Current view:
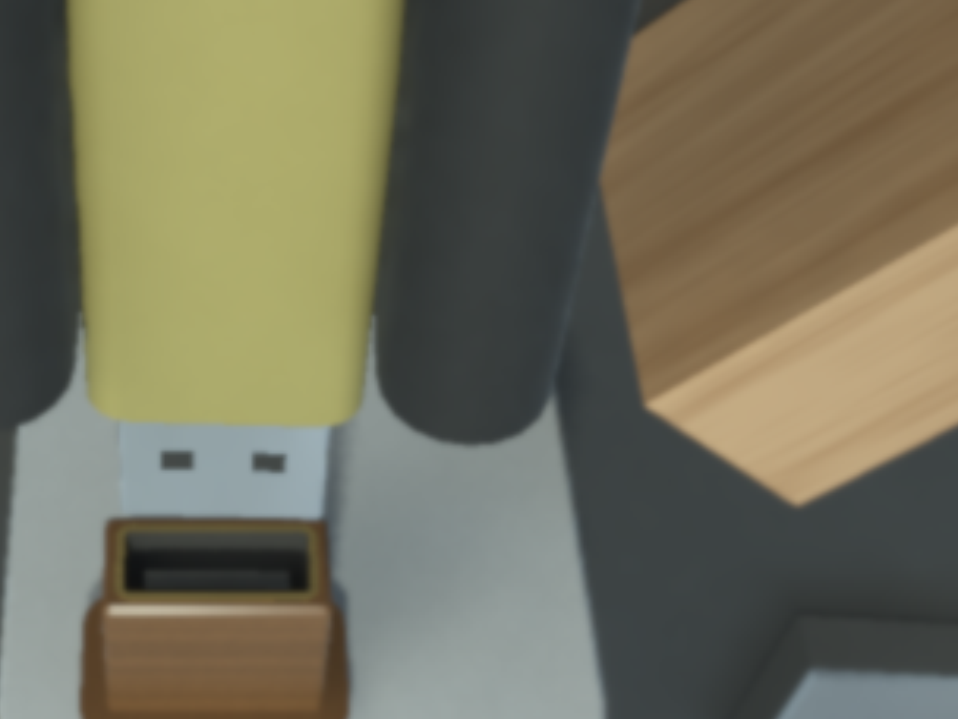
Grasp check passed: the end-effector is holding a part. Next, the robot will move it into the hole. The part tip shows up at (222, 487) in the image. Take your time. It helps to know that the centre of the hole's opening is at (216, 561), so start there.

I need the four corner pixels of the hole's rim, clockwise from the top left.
(124, 531), (308, 531), (311, 593), (122, 593)

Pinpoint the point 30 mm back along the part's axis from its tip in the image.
(231, 129)

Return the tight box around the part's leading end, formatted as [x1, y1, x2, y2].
[121, 454, 322, 520]

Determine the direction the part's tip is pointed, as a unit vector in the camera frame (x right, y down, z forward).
[-0.01, 0.67, 0.74]

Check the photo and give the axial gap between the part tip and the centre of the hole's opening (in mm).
12.7 mm

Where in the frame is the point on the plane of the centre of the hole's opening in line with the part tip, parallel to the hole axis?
(219, 601)

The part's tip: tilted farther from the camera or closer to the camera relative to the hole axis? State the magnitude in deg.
0°

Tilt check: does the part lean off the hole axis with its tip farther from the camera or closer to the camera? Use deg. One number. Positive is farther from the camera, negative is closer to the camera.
0

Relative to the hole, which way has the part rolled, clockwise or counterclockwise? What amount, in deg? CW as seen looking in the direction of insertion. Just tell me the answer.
clockwise, 2°

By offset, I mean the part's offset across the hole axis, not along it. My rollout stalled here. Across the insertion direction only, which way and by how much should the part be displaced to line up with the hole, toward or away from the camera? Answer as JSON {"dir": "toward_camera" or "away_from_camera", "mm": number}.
{"dir": "away_from_camera", "mm": 3.0}

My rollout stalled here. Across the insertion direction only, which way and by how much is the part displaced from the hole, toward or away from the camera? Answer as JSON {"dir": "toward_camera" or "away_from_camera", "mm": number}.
{"dir": "toward_camera", "mm": 3.0}

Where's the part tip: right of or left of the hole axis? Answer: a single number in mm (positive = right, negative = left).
0.2
